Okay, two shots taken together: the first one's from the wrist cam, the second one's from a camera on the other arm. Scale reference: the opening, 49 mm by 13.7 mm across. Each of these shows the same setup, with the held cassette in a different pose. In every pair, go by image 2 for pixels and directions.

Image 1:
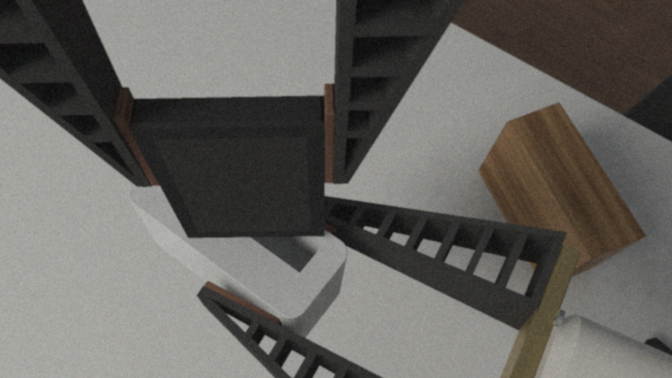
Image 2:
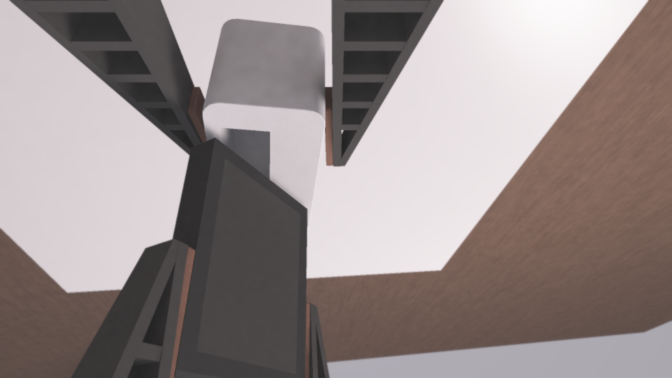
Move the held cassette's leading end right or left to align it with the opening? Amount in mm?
2.4 mm left
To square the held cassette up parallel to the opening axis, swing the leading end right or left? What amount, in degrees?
1 degree right
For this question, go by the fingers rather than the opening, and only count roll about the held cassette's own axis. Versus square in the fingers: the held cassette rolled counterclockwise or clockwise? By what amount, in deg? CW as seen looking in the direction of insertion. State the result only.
0 degrees
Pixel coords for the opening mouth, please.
(247, 183)
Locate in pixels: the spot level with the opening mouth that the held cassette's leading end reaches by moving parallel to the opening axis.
(256, 176)
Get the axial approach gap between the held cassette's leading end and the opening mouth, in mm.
1.0

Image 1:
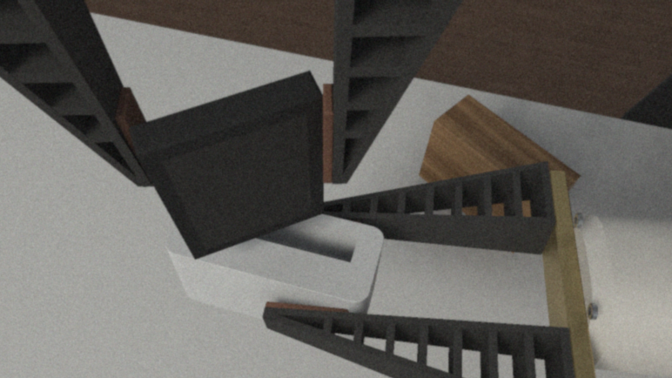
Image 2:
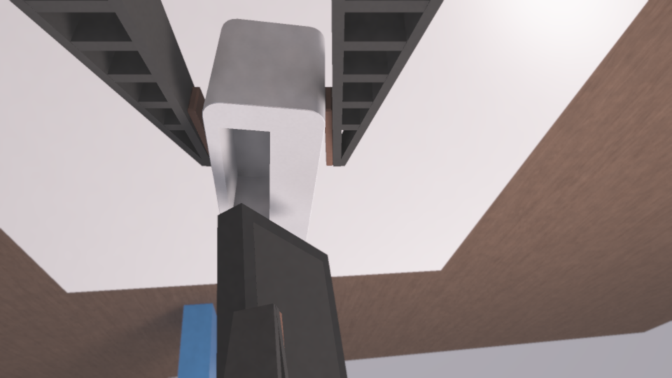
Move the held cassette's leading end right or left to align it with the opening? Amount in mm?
11.0 mm left
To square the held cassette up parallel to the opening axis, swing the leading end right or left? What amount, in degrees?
8 degrees right
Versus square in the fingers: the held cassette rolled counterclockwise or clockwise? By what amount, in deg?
21 degrees counterclockwise
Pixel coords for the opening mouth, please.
(247, 183)
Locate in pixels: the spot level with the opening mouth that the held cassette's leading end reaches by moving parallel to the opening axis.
(281, 197)
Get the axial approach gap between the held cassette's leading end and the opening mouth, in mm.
13.8

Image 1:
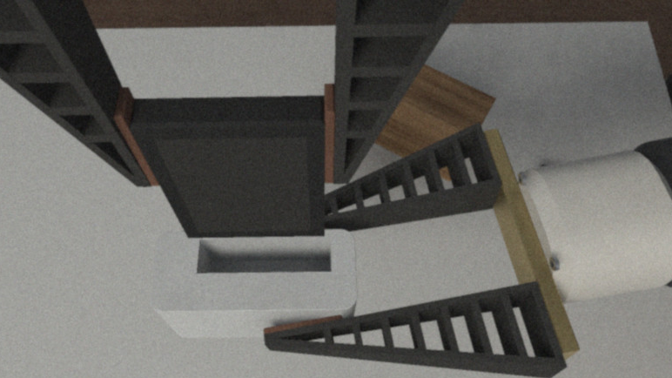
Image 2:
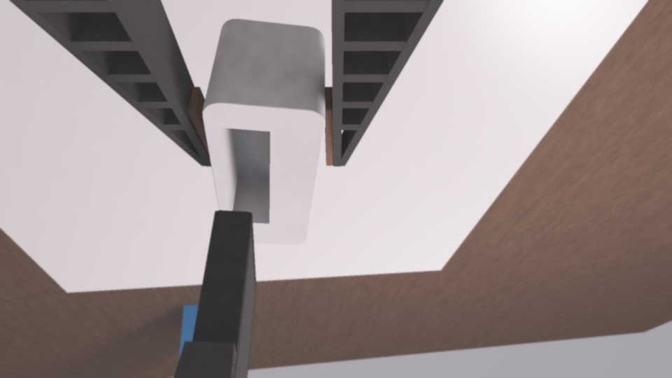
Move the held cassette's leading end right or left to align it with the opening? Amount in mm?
0.0 mm
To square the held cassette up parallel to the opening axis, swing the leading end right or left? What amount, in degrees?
0 degrees
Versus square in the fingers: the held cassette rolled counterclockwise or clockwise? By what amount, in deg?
0 degrees
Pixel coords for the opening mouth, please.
(247, 183)
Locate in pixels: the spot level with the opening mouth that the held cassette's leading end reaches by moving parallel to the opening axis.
(247, 183)
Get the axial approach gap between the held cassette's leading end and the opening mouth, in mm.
23.3

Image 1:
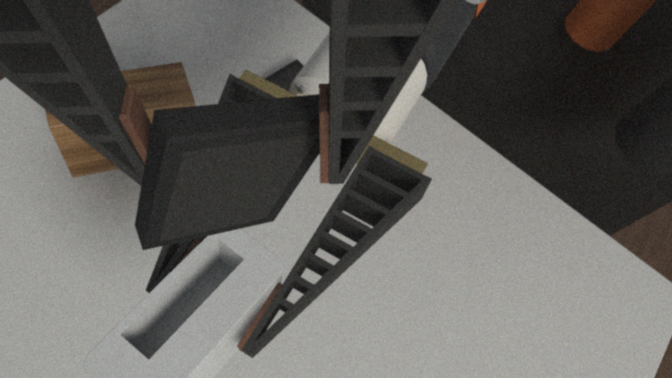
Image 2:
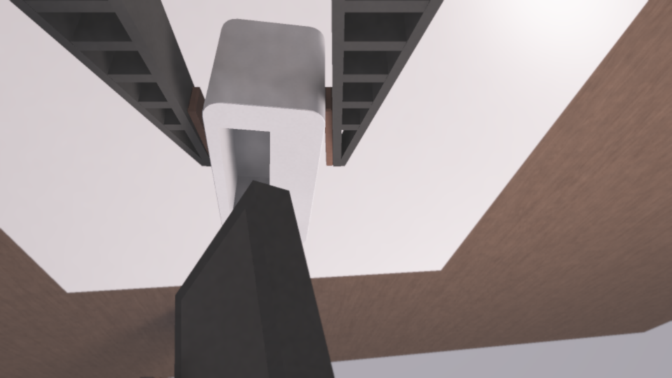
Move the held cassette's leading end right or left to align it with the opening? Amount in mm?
3.3 mm right
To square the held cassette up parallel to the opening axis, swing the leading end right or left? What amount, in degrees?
11 degrees right
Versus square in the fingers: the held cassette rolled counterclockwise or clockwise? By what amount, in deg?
23 degrees counterclockwise
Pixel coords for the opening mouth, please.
(247, 183)
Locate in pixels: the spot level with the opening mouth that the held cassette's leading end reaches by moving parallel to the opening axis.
(241, 148)
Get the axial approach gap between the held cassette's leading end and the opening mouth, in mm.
30.1

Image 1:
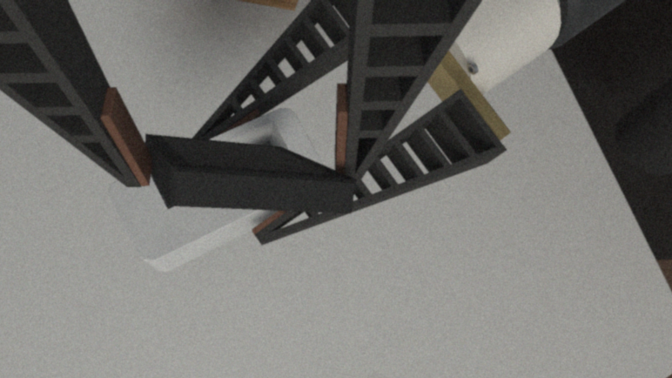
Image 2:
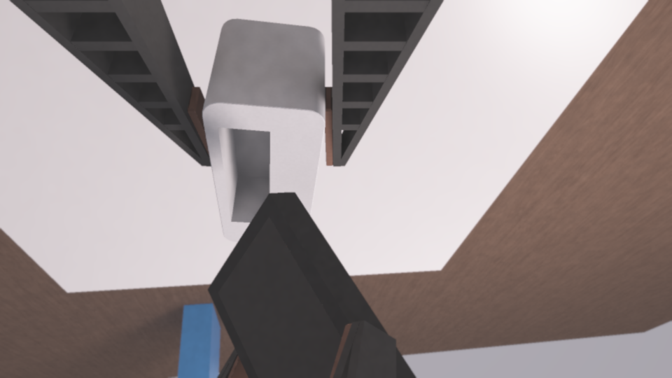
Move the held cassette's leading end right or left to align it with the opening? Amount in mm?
1.9 mm left
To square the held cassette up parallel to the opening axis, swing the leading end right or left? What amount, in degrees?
30 degrees right
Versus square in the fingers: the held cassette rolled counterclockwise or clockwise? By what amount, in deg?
9 degrees clockwise
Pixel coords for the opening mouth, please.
(247, 183)
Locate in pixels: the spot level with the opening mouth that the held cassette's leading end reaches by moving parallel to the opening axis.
(253, 188)
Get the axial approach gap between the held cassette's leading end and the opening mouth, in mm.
19.0

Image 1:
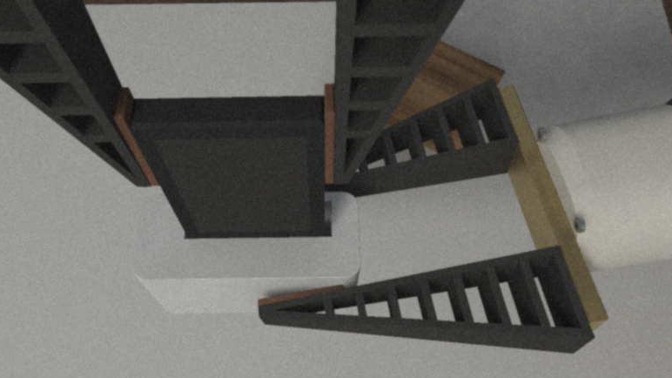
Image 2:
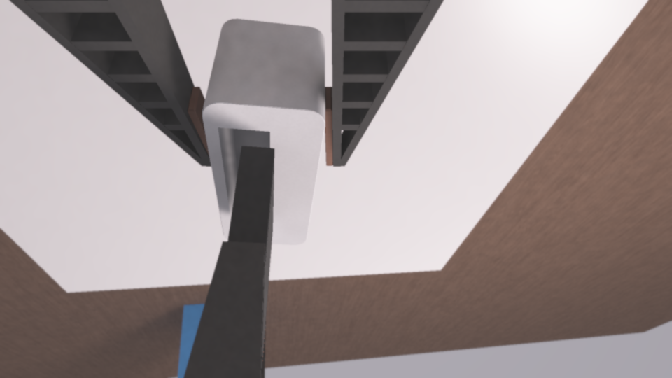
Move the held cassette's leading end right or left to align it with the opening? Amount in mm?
3.9 mm left
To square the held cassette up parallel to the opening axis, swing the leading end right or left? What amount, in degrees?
0 degrees
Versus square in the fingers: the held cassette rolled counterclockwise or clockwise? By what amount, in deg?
0 degrees
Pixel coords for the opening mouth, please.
(247, 183)
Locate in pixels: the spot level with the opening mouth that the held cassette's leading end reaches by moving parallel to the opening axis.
(260, 184)
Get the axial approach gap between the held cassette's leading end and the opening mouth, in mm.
2.7
